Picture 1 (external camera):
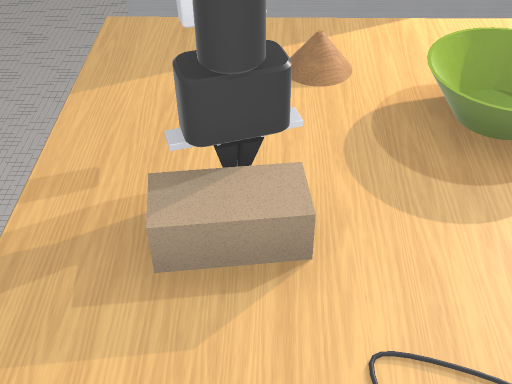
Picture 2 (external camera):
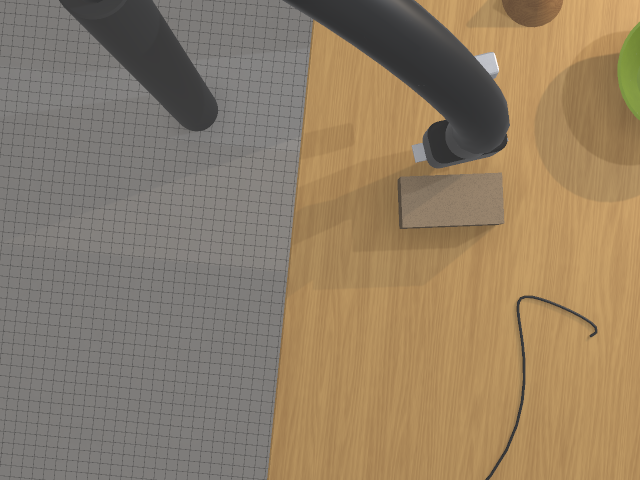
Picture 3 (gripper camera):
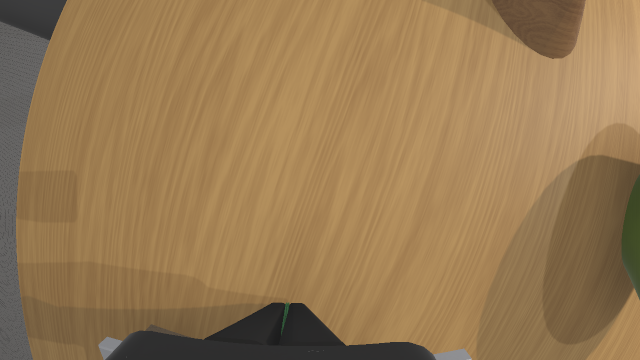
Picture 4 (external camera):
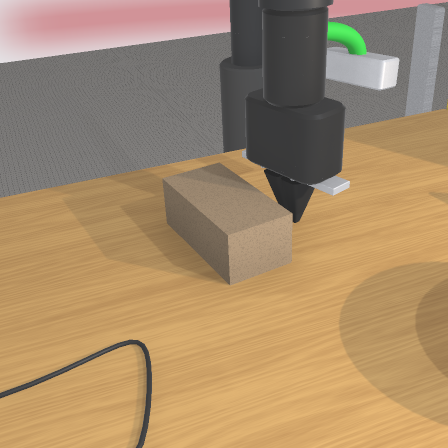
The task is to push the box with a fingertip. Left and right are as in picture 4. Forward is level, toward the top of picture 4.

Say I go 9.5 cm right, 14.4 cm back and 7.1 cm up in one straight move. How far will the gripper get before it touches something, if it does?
All the way
